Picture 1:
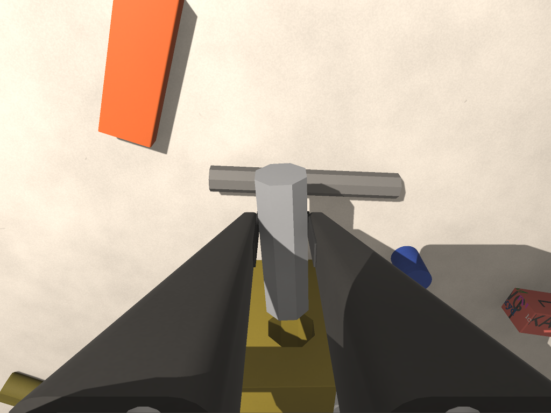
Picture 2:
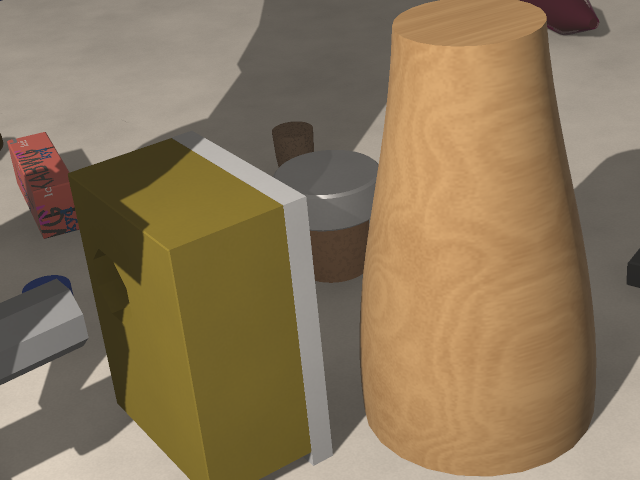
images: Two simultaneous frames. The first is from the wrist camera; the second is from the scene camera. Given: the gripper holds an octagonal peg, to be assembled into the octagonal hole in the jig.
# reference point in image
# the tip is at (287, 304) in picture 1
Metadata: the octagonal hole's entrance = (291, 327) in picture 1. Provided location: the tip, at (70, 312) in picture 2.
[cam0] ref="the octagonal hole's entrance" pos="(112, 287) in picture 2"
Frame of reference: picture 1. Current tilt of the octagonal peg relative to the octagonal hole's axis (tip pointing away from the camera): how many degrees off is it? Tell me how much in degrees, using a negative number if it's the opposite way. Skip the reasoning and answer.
-1

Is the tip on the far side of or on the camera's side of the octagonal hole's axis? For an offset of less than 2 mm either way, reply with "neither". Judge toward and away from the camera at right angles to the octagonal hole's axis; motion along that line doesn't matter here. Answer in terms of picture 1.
neither

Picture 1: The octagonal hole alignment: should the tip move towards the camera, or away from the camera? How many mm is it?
Towards, 1.1 mm

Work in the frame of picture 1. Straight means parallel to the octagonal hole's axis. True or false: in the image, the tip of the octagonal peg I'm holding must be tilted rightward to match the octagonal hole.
False

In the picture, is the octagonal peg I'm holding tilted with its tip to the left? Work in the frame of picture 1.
No

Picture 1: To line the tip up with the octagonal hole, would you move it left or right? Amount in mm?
Right, 2.0 mm
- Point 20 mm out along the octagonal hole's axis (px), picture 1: (291, 296)
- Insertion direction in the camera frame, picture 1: [0.00, 0.86, 0.52]
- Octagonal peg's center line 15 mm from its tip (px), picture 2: (19, 335)
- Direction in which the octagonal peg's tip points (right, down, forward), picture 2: [0.78, -0.37, 0.50]
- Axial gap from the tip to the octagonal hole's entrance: 13.8 mm
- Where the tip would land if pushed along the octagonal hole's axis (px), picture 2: (115, 293)
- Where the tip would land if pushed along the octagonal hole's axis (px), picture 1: (286, 325)

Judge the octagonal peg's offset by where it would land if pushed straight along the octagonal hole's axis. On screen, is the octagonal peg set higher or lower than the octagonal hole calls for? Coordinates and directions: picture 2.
lower
